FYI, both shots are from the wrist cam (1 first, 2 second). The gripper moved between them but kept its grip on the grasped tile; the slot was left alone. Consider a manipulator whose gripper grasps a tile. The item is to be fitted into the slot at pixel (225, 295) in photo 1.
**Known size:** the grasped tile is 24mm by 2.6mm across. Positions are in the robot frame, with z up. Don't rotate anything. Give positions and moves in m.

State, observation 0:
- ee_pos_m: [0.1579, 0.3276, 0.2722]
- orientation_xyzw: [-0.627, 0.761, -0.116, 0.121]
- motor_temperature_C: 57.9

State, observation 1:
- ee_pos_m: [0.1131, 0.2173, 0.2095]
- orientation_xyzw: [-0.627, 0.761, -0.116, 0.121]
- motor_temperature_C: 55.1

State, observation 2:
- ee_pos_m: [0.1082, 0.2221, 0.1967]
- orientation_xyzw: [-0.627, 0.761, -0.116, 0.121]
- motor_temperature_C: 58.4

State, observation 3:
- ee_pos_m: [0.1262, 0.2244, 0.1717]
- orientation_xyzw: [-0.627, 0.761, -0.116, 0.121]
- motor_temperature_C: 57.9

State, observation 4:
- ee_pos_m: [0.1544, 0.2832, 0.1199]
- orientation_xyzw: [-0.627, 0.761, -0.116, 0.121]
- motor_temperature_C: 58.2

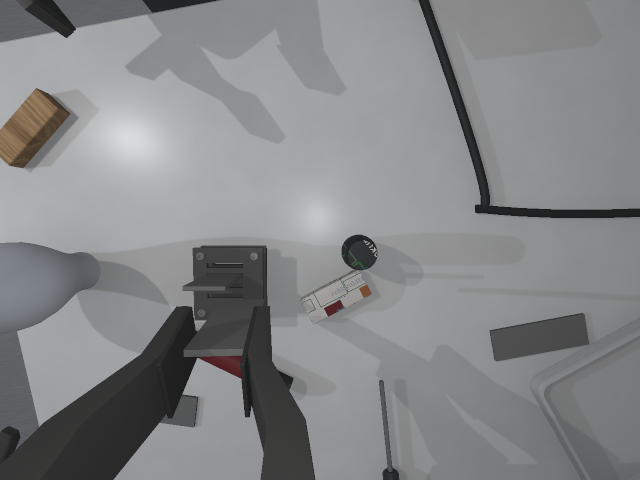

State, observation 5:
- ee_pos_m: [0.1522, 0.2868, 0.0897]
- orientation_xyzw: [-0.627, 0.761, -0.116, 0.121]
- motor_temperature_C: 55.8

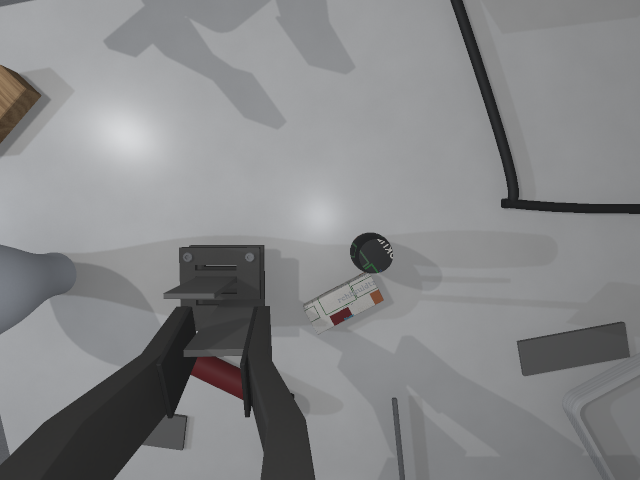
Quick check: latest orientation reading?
[-0.627, 0.761, -0.116, 0.121]
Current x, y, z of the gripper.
[0.1522, 0.2868, 0.0897]
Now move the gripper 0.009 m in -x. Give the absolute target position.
[0.1432, 0.2868, 0.0897]
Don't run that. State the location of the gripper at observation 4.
[0.1544, 0.2832, 0.1199]
